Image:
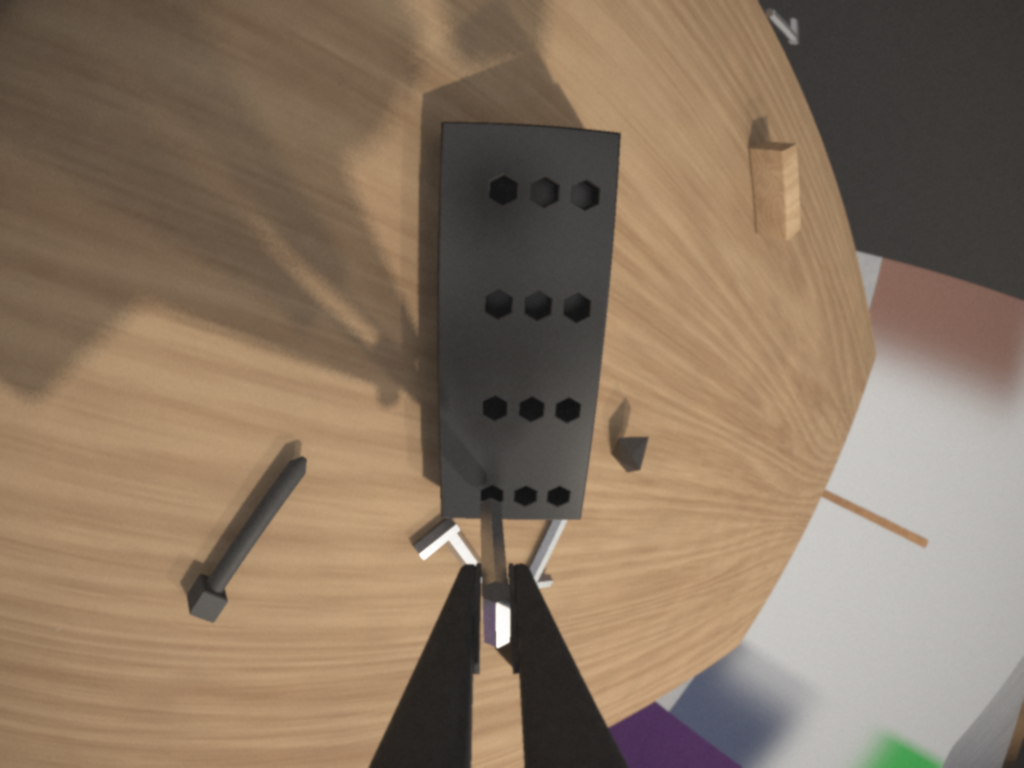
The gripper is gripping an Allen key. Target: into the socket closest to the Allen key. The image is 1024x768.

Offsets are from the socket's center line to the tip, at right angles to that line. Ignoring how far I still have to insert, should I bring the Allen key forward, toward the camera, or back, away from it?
I should bring it back.

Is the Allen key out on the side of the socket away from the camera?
No

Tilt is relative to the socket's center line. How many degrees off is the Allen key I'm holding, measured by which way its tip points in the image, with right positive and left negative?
-2°

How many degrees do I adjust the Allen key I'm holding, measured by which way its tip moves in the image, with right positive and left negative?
2°
